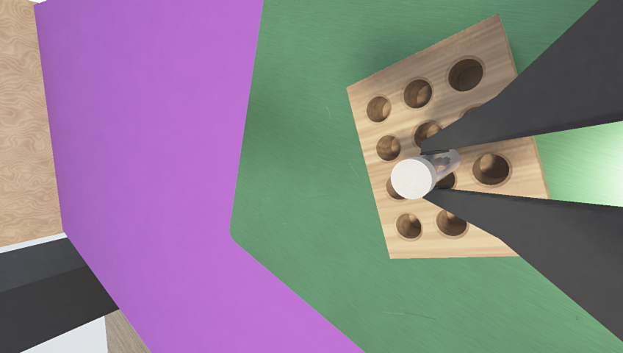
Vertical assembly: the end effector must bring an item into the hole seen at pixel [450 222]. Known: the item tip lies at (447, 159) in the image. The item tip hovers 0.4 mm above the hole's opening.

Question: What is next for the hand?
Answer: Tilt the item's rear end 2 degrees up in the image, pivoting on its tip. Shift the item 5 mm right and 39 mm down in the image. Then guide it straight in.
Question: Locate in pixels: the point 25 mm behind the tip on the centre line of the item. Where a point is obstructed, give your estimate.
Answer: (435, 165)
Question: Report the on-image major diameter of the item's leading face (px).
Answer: 24
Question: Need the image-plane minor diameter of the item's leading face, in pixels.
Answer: 22
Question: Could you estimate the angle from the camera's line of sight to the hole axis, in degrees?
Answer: 21
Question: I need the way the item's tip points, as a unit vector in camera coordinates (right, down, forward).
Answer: [0.62, -0.18, 0.77]
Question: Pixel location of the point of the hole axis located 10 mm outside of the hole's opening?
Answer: (446, 227)
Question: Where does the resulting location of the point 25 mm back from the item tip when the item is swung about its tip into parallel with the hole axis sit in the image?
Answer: (435, 164)
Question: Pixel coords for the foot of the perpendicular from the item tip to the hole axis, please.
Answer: (450, 223)
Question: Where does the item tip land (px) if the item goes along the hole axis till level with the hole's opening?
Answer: (447, 159)
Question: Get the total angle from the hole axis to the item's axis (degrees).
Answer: 2
